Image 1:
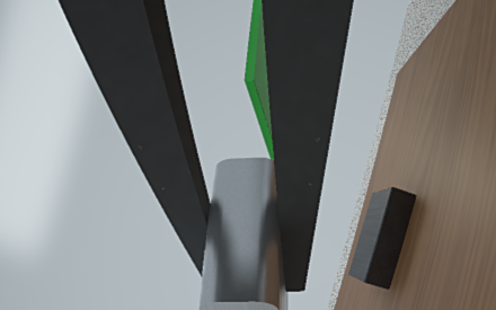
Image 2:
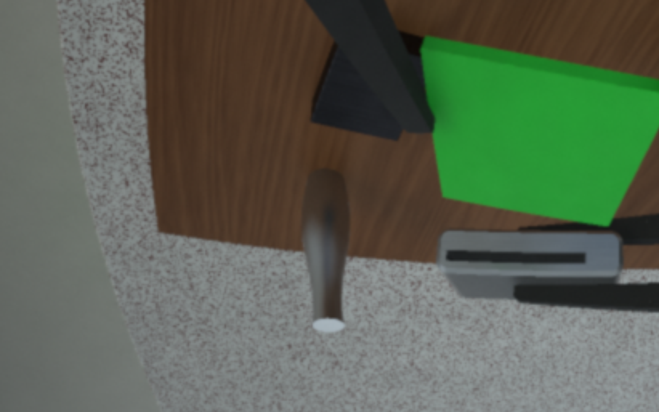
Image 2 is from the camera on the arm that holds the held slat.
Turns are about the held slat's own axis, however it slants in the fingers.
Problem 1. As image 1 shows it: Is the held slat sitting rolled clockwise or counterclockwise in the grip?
counterclockwise

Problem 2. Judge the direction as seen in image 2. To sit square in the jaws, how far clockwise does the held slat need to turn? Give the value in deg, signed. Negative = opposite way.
-7

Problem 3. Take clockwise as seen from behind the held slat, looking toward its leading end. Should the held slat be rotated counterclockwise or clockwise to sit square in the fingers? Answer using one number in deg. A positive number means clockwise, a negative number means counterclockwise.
-7
